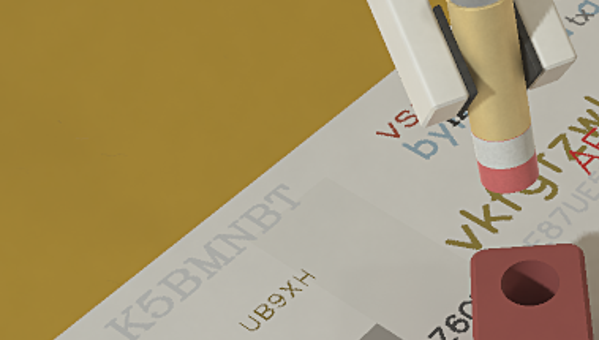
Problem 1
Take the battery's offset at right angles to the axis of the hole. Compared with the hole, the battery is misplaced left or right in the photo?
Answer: Left
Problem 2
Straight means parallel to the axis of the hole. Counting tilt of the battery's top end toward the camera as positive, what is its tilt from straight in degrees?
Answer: -11.0°
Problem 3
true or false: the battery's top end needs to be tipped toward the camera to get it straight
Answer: true
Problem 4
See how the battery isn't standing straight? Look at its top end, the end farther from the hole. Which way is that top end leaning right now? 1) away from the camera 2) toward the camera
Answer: 1
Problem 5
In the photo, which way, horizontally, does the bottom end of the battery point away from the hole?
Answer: Right
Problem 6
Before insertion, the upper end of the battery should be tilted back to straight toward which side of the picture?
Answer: Right
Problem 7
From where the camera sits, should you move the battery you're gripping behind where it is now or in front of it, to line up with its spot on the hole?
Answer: Behind
